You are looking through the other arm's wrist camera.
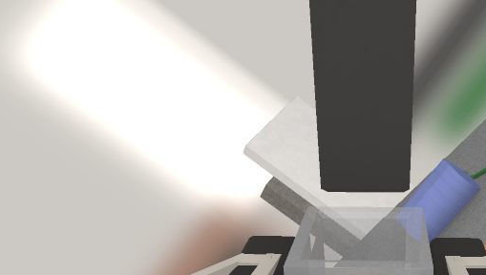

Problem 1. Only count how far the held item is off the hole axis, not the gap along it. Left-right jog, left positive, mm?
1.0 mm
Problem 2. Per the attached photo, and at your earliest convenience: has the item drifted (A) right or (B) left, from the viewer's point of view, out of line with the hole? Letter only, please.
A
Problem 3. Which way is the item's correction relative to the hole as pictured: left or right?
Left
